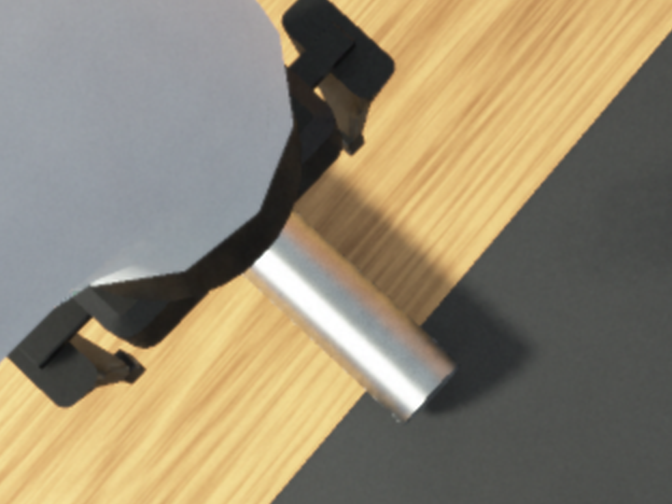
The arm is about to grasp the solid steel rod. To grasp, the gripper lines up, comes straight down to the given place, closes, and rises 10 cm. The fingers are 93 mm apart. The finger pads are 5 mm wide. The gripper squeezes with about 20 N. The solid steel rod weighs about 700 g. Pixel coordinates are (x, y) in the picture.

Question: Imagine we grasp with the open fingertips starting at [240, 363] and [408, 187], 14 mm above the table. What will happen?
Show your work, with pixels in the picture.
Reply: Way in: clear.
The fingers overlap it by 18 mm from their tips.
Width at the pads: 31 mm
Once gripped, the pads press on it head-on.
Weight: about 700 g
Center of mass: [323, 293], 5 mm horizontally from the middle of where it's gripped
The pads can hold that.
Answer: It's held firmly, and lifts cleanly.
